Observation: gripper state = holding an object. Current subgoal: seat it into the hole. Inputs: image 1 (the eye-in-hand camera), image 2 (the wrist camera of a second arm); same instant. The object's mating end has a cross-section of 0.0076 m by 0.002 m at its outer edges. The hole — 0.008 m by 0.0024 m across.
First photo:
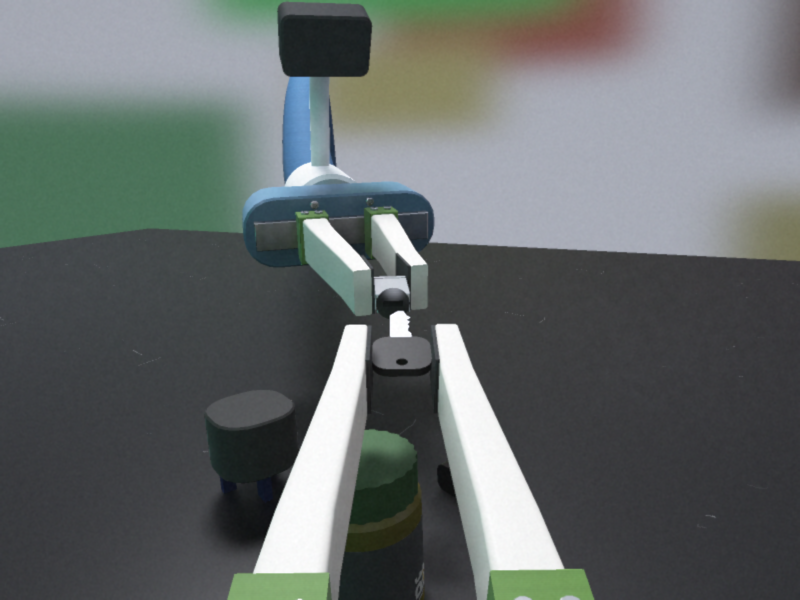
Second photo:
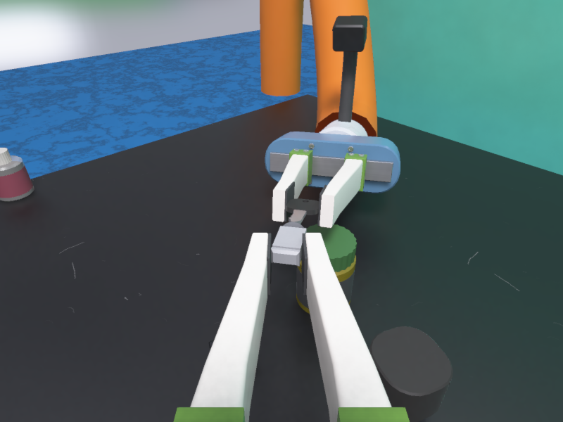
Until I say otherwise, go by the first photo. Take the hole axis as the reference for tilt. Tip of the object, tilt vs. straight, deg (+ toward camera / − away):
6°

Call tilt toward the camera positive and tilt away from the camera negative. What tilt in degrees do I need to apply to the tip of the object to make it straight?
-6°

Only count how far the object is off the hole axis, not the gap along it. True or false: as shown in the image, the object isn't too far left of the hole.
True

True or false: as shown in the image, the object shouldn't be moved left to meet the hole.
False

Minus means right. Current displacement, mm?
-2 mm

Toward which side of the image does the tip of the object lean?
Right

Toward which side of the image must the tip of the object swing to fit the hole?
Left

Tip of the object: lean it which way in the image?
Left
